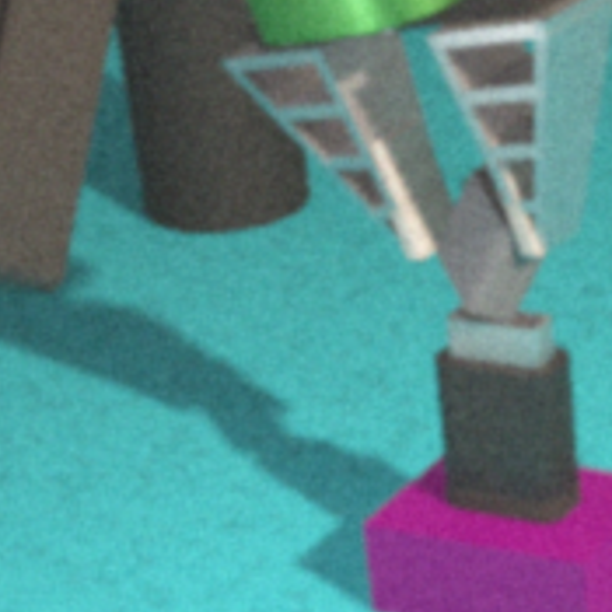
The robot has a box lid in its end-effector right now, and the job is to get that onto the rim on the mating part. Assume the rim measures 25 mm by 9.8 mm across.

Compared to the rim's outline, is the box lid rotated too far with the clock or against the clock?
with

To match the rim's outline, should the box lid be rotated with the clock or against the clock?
against

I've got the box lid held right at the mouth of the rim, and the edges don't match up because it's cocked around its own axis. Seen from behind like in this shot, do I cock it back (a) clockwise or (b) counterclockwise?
b

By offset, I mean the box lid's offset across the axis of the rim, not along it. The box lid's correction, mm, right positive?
5.4 mm

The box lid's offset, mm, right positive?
-5.4 mm

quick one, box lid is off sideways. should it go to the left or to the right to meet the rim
to the right

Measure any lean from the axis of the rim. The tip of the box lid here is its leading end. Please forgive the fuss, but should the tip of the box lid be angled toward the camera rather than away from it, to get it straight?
Yes

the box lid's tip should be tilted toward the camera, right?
yes

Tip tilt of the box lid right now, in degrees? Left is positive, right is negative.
+27°

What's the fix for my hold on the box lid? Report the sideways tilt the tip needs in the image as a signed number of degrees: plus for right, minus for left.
27°

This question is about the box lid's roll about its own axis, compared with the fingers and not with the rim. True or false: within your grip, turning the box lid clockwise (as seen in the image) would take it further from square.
True

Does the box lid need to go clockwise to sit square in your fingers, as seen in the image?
No
